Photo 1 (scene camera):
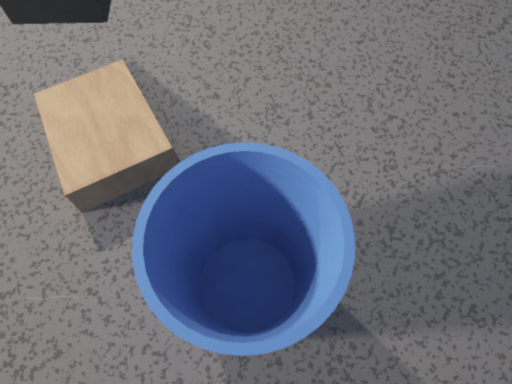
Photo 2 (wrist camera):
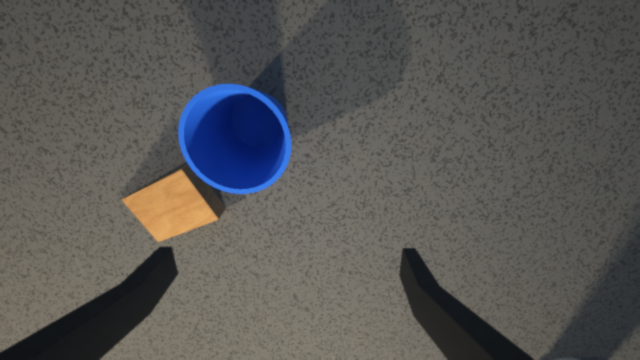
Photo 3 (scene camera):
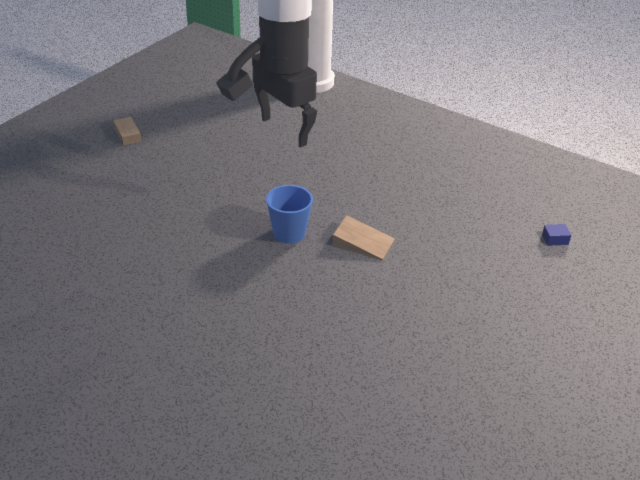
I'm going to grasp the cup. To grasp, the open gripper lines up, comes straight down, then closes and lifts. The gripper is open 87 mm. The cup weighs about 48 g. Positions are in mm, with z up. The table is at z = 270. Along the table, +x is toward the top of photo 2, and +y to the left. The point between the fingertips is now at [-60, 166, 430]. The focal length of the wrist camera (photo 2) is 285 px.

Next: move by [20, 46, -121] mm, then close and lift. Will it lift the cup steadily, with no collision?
Yes

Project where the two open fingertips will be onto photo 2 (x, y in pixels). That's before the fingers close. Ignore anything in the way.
[187, 134] and [302, 134]
